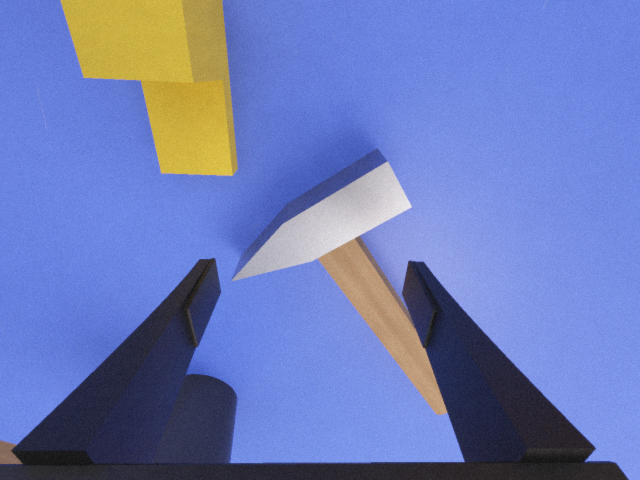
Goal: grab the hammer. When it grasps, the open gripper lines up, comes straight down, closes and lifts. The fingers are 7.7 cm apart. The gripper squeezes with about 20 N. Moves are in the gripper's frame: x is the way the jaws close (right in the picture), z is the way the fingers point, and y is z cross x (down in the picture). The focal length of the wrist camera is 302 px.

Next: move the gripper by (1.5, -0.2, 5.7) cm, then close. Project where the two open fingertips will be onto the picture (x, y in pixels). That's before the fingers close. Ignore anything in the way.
(271, 213) and (405, 215)

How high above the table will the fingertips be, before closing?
-0.5 cm

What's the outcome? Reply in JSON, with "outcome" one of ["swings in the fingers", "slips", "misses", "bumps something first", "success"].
{"outcome": "bumps something first"}
